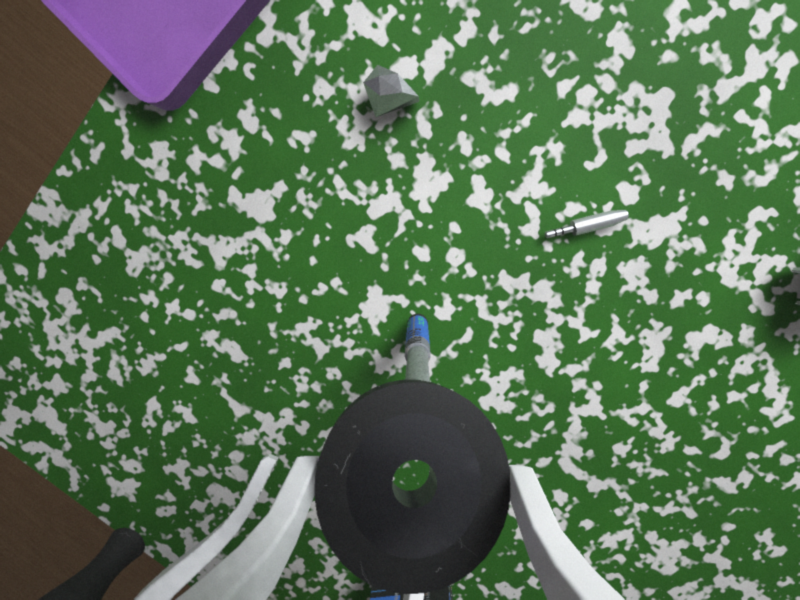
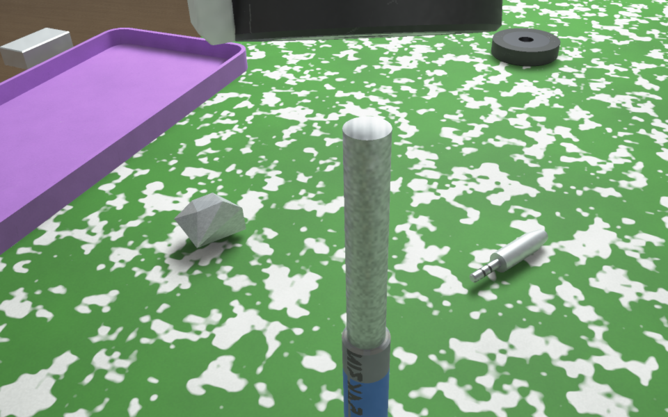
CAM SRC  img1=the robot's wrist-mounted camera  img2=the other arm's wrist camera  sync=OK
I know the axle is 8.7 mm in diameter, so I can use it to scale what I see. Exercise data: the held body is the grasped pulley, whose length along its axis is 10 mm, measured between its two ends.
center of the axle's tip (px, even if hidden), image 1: [417, 420]
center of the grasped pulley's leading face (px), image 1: [409, 469]
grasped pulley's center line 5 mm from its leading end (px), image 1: [412, 476]
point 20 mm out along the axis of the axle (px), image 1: [417, 467]
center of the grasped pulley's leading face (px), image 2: [363, 36]
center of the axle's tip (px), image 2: [367, 128]
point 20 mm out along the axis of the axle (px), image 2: [367, 14]
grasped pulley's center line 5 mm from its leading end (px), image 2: [363, 2]
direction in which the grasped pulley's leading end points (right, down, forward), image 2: [0.04, 0.97, 0.25]
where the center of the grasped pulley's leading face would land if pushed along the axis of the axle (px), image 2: [363, 136]
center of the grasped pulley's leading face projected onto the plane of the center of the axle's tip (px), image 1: [411, 428]
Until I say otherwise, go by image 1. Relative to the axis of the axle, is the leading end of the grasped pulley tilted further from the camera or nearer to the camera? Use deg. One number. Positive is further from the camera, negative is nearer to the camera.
+20
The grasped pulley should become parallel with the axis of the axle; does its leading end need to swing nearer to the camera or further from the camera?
nearer
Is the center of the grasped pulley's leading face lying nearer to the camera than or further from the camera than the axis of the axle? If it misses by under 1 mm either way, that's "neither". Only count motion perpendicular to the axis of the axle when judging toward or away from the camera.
further
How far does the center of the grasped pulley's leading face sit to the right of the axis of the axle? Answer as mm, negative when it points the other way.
-2
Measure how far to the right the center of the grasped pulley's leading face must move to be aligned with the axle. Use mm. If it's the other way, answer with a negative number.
+2
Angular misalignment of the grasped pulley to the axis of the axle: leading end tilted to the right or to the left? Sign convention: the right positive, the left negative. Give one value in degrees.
-7
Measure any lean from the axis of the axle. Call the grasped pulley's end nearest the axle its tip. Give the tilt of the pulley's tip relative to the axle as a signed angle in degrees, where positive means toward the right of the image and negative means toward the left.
-7°
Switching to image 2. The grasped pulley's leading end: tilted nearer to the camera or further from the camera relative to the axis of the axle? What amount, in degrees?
nearer, 21°
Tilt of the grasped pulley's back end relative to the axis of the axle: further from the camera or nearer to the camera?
further
